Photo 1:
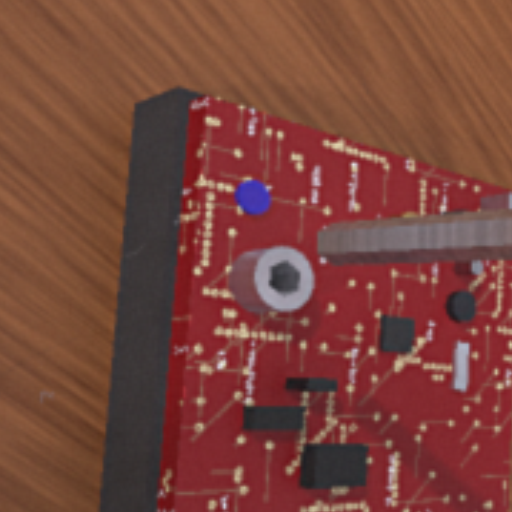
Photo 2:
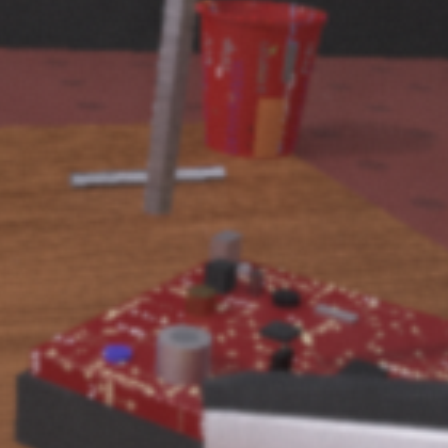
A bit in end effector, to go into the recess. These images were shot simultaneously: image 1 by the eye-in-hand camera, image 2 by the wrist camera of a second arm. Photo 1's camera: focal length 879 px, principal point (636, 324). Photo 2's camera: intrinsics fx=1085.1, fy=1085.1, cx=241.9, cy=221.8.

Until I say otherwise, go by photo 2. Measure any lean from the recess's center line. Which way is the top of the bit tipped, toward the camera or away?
toward
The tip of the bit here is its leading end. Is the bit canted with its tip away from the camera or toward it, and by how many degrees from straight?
Tip away from the camera, 2°
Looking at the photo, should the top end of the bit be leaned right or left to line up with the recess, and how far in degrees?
Left, 3°
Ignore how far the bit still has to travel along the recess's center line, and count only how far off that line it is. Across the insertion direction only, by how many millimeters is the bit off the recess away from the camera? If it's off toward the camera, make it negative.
-8.4 mm
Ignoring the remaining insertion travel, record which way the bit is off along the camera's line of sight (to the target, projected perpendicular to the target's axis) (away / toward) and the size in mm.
Toward, 8.4 mm
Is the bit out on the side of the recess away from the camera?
No
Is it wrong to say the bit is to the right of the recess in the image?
Yes
